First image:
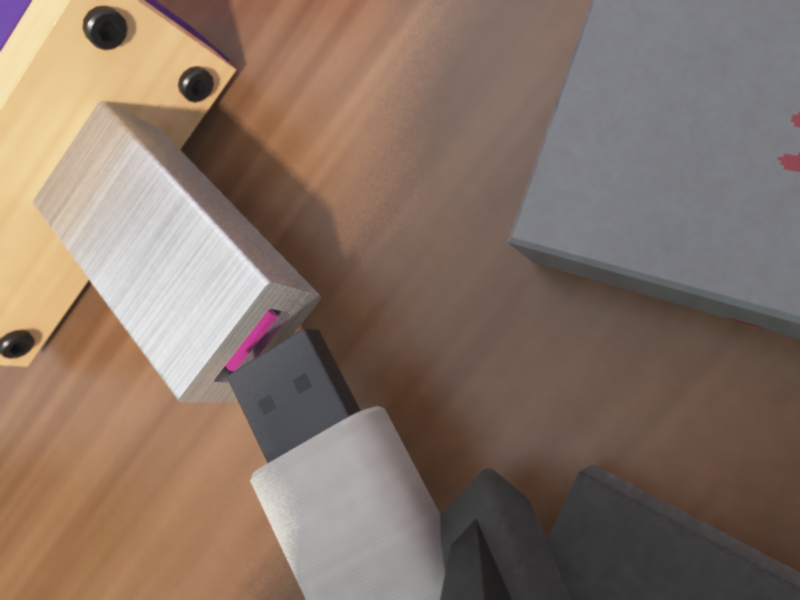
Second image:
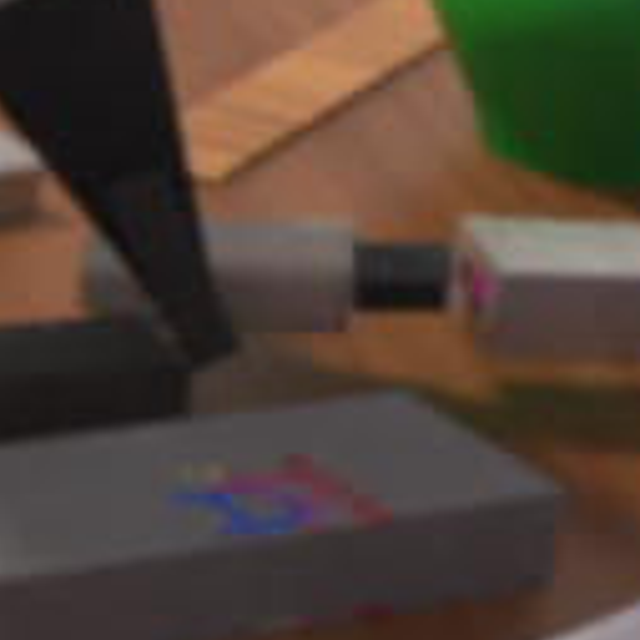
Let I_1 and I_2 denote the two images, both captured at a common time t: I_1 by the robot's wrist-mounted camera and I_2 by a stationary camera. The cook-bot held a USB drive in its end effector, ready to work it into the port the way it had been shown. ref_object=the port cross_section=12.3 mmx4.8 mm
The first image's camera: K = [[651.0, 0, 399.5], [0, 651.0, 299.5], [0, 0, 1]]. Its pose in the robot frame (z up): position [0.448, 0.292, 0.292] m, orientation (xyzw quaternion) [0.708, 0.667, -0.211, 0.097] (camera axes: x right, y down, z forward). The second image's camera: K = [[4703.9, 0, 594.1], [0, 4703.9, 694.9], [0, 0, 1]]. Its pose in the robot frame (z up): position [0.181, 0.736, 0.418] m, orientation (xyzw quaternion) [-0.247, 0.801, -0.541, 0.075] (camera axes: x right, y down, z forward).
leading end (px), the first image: (272, 351)
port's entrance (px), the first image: (252, 347)
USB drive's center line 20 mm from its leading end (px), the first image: (346, 500)
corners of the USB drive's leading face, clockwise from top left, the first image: (224, 376), (303, 327), (319, 328), (244, 374)
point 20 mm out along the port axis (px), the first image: (349, 460)
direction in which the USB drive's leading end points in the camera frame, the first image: [-0.47, -0.86, 0.20]
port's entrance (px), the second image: (472, 285)
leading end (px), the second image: (449, 277)
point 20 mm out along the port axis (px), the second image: (318, 279)
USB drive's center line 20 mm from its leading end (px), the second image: (289, 275)
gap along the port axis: 3.9 mm
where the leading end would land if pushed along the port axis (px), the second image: (479, 278)
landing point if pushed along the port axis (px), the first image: (254, 331)
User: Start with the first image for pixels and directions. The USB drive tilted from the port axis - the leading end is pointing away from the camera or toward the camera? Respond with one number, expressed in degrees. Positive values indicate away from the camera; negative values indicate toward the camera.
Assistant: -16
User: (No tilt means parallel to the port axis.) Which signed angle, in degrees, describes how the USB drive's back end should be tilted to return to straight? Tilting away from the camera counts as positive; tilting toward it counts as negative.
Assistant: -16°
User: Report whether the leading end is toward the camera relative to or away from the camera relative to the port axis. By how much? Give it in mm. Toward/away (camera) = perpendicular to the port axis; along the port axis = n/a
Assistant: 2.7 mm toward
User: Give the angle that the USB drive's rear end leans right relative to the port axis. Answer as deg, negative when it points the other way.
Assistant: -14
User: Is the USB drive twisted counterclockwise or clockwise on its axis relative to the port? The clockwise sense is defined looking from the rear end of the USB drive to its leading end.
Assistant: clockwise
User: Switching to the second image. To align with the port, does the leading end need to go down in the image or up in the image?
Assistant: down
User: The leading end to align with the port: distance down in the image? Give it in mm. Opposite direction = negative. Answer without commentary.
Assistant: 0.9
